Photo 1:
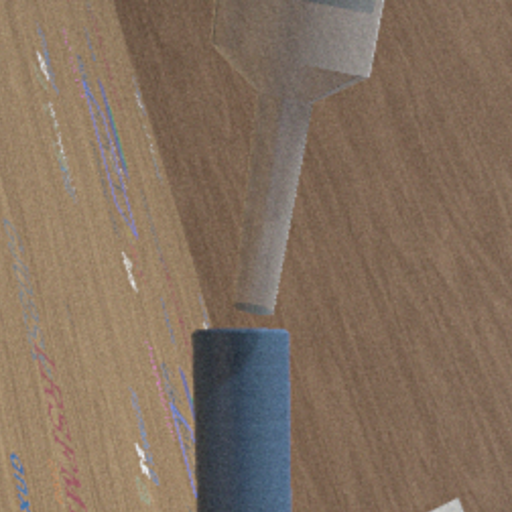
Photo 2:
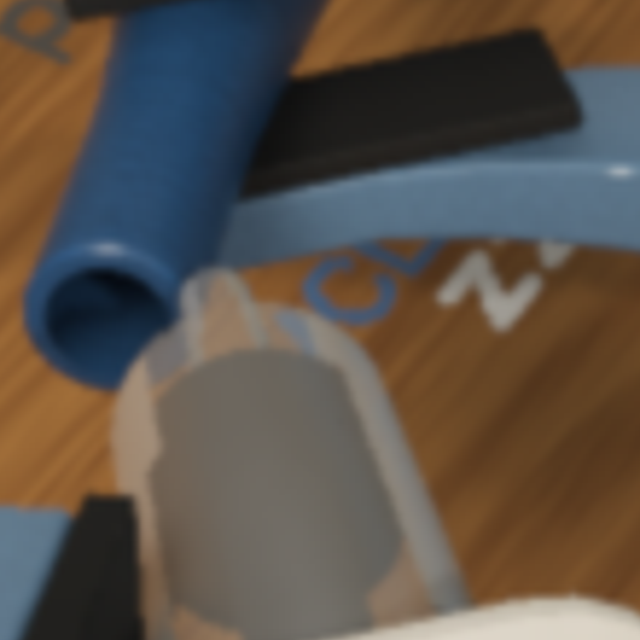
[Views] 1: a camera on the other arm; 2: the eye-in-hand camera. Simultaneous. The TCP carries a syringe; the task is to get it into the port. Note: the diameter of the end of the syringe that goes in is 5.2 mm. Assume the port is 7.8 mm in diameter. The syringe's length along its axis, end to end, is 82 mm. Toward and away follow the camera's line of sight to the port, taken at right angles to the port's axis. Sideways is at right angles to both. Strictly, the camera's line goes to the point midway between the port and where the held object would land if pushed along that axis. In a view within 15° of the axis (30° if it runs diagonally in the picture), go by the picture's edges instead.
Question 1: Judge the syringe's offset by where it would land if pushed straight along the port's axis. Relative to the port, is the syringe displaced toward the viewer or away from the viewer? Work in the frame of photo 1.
Toward the viewer
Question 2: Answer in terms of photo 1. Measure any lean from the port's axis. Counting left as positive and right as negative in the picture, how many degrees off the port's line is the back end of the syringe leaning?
-10°
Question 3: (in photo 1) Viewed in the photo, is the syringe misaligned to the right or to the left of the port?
Right
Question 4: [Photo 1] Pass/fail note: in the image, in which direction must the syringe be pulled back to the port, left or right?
Left
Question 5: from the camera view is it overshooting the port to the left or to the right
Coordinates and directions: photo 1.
to the right
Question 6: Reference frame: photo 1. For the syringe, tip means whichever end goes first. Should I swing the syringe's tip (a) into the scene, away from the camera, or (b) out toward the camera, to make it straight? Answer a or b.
b
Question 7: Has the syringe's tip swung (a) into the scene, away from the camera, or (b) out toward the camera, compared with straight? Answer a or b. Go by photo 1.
a
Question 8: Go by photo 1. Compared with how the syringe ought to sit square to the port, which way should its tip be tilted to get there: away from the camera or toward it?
Toward it
